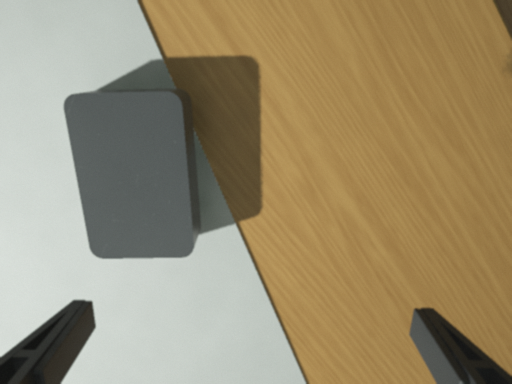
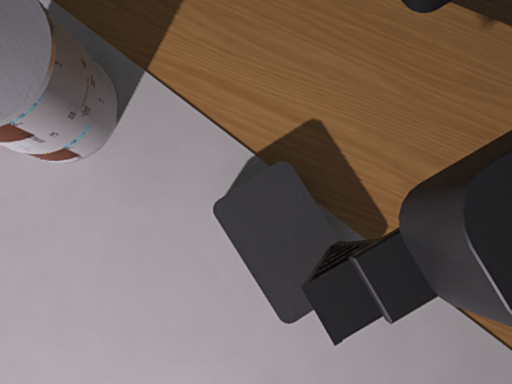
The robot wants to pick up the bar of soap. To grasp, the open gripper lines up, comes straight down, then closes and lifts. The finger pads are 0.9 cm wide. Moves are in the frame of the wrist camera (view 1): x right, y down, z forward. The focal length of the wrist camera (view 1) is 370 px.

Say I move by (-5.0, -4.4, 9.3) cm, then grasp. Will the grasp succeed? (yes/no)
yes

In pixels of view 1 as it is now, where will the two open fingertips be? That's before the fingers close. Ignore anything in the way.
(77, 174) and (244, 178)
